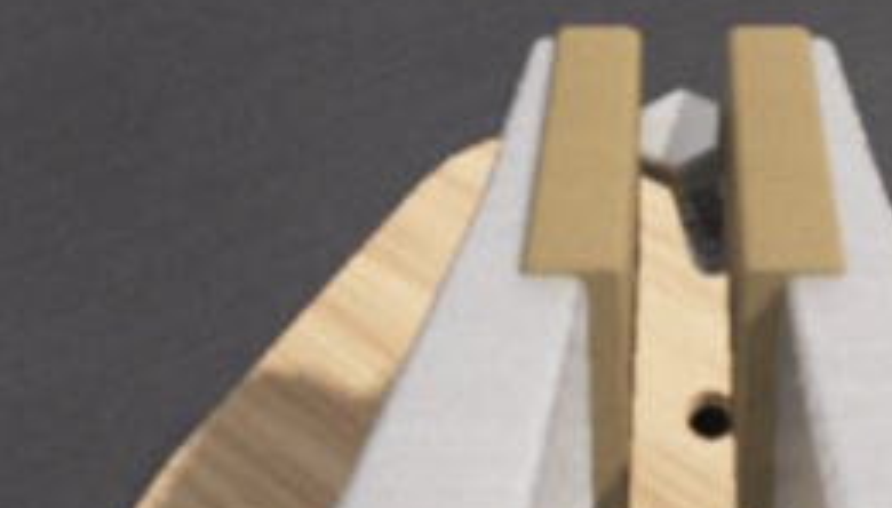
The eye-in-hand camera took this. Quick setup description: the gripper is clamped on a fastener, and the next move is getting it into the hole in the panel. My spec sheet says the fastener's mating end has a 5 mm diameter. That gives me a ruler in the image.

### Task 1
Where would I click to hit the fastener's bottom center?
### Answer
(714, 256)
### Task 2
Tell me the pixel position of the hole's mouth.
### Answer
(710, 415)
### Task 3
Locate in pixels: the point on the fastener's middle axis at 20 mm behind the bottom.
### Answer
(680, 134)
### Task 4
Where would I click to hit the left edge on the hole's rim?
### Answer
(684, 414)
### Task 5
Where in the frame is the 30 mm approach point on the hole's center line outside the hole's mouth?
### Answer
(714, 265)
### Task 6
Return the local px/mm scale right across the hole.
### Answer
9.1
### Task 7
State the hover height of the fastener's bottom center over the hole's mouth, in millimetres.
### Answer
29.8 mm
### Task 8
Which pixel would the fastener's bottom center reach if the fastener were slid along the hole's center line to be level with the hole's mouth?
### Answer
(710, 404)
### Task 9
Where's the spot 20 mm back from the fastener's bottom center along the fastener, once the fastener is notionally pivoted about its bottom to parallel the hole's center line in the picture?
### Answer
(717, 132)
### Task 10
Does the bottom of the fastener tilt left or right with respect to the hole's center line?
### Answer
right
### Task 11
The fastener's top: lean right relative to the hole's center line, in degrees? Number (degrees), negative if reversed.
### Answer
-9
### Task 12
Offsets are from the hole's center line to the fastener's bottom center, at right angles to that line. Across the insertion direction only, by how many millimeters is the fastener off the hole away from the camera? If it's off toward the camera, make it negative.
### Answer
+1.1 mm
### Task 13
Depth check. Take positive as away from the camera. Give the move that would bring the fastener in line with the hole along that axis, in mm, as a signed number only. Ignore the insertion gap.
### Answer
-1.1
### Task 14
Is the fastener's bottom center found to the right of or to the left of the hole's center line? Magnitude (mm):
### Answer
0.0 mm
